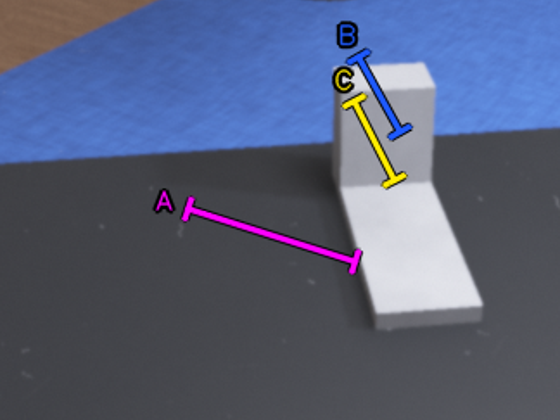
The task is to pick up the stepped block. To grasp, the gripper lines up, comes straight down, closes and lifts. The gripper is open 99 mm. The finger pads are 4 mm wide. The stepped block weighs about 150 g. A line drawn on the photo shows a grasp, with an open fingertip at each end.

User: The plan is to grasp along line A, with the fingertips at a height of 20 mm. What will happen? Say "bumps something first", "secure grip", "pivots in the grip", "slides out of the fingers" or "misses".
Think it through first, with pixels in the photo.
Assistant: Open fingertips: (188, 208) and (355, 261)
Way in: clear.
Between the pads: nothing. They close 75 mm to the side of it.
Answer: misses
